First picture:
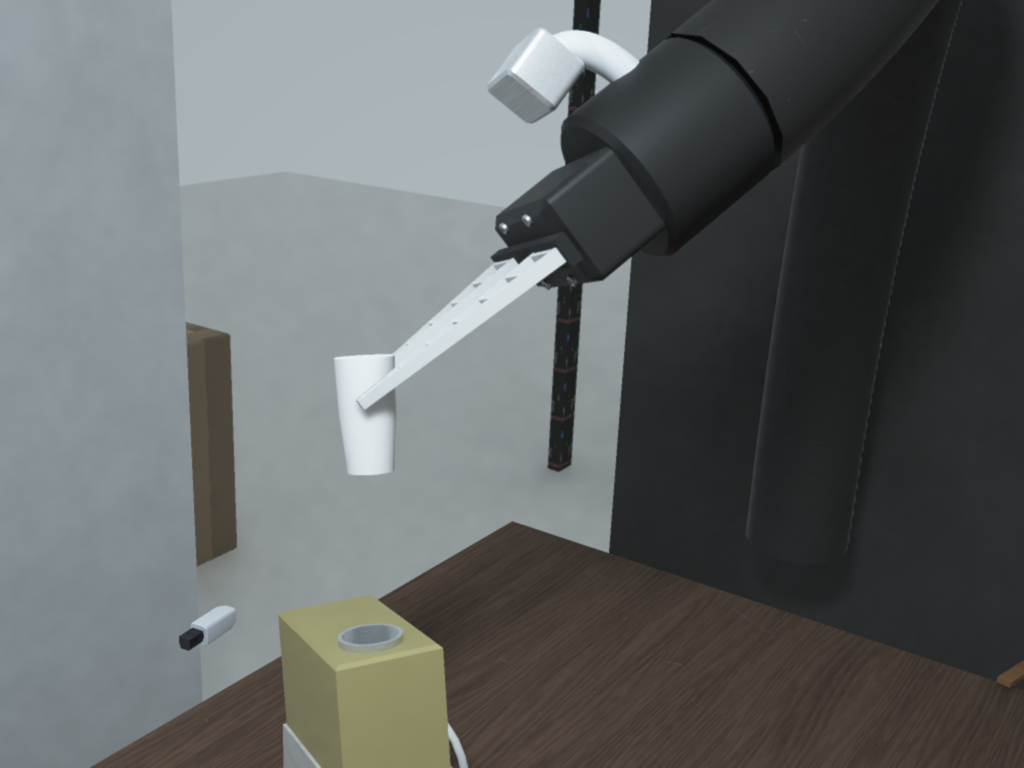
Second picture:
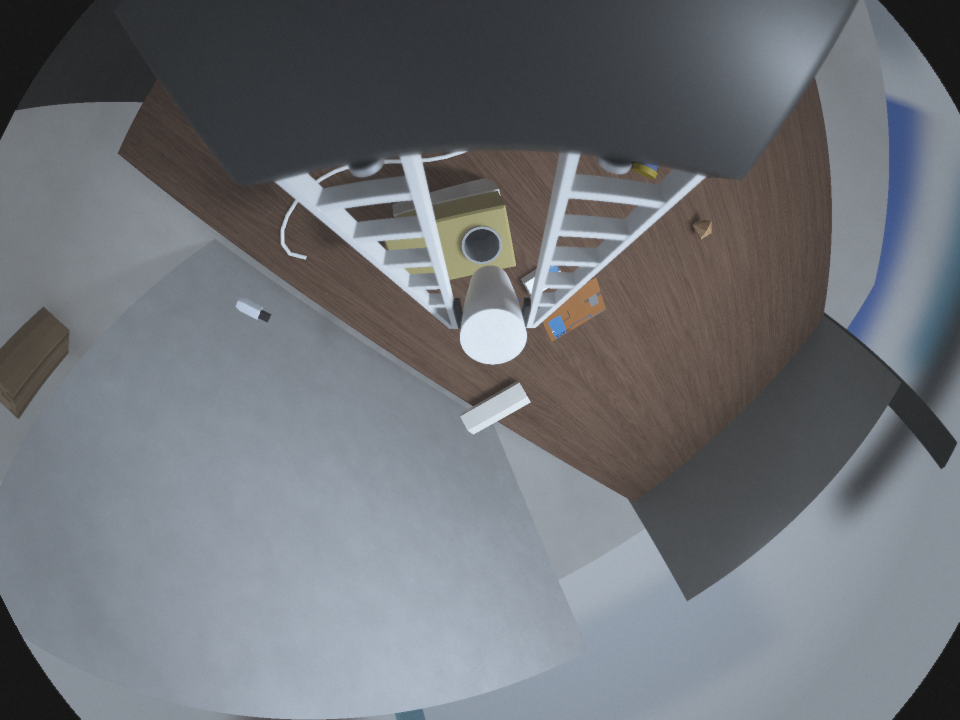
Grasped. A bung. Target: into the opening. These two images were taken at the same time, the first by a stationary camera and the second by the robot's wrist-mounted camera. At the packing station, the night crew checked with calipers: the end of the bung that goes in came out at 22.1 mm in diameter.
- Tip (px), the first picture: x=371, y=471
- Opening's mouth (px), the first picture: x=370, y=634
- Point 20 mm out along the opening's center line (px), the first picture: x=366, y=585
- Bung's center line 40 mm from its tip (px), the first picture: x=365, y=369
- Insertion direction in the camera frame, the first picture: [0.05, 0.99, 0.13]
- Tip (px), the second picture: x=489, y=283
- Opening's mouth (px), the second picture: x=482, y=245
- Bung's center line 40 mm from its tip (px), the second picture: x=493, y=330
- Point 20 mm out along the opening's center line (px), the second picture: x=483, y=256
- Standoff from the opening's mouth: 6.5 cm
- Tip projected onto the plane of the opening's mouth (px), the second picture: x=482, y=238
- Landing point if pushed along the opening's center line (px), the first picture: x=382, y=633

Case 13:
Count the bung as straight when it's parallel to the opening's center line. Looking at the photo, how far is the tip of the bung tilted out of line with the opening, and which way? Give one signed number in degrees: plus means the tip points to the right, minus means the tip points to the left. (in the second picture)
2°

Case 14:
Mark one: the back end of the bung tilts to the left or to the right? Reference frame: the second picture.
left

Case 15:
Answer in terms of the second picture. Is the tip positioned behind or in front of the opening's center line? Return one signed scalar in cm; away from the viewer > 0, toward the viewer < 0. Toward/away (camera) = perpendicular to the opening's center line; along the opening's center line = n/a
-0.5

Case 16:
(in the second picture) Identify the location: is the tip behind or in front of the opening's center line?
In front

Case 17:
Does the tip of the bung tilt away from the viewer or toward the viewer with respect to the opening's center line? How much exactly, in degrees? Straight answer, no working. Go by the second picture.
Away, 1 deg

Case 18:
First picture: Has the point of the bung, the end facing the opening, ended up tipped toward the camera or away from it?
Toward the camera

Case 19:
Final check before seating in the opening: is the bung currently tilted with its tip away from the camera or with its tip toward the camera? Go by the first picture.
It is tilted with its tip 3° toward the camera.

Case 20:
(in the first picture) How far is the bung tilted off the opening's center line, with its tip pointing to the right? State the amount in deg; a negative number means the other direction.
-1
